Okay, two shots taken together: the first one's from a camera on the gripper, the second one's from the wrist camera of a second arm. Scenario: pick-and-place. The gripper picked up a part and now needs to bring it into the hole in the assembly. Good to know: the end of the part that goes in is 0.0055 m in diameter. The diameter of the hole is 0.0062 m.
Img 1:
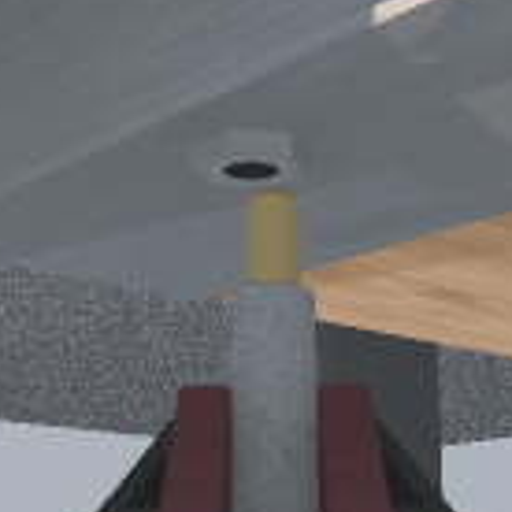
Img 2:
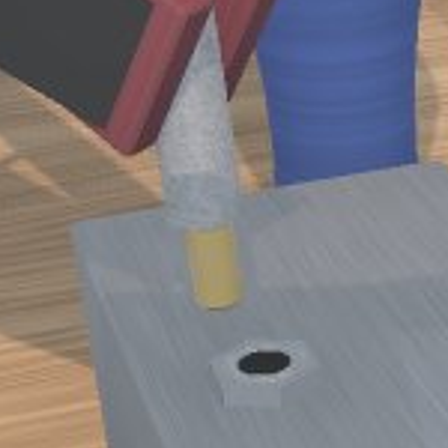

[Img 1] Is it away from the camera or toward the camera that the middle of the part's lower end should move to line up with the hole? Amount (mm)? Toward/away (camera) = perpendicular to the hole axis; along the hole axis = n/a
7.0 mm away

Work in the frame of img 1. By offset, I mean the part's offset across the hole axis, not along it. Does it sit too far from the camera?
No.

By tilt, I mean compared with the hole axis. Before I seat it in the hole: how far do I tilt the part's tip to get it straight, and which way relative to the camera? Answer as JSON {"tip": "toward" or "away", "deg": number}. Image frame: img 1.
{"tip": "toward", "deg": 3}

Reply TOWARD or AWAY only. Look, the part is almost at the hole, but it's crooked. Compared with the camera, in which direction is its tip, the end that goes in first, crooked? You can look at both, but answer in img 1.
AWAY
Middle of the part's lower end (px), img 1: (272, 194)
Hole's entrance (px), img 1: (251, 170)
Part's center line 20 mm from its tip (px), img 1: (274, 380)
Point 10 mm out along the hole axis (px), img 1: (251, 258)
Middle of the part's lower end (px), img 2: (221, 304)
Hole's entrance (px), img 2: (264, 362)
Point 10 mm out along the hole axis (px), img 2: (255, 284)
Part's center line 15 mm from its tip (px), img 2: (200, 182)
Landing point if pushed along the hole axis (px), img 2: (226, 342)
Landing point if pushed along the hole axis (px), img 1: (272, 149)
